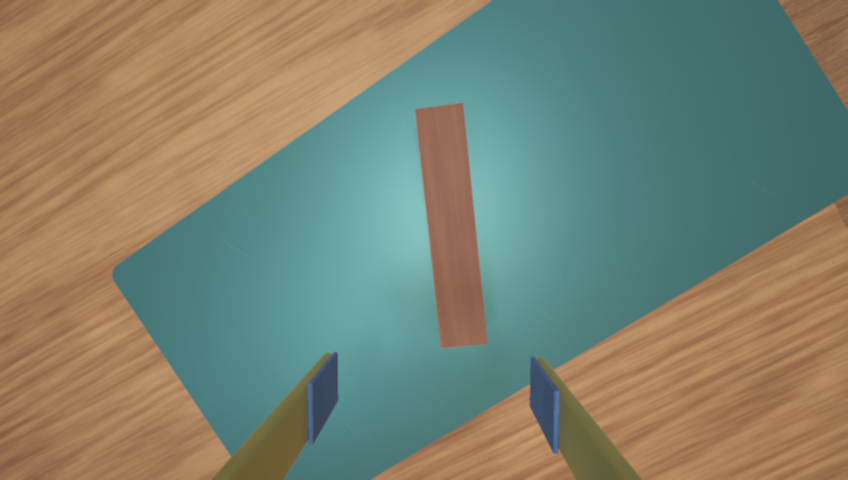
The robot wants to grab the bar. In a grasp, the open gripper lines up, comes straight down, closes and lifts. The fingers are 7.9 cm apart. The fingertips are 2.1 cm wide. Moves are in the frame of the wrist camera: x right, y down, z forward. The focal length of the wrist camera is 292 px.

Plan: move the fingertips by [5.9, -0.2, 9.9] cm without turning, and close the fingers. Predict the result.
A finger hits the bar on the way in.

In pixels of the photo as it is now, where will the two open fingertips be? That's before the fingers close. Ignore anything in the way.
[454, 312] and [560, 313]

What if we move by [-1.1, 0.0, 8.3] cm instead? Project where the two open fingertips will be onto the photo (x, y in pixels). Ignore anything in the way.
[357, 321] and [470, 323]

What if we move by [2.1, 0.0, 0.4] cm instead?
[389, 371] and [575, 376]

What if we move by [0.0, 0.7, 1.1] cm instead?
[345, 381] and [521, 386]

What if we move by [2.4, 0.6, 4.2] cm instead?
[402, 353] and [546, 356]

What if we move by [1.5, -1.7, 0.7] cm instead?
[376, 329] and [557, 333]

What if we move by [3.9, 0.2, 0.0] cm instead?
[431, 380] and [626, 385]

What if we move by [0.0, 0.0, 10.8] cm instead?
[378, 312] and [479, 313]

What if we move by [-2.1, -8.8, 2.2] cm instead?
[308, 178] and [469, 177]
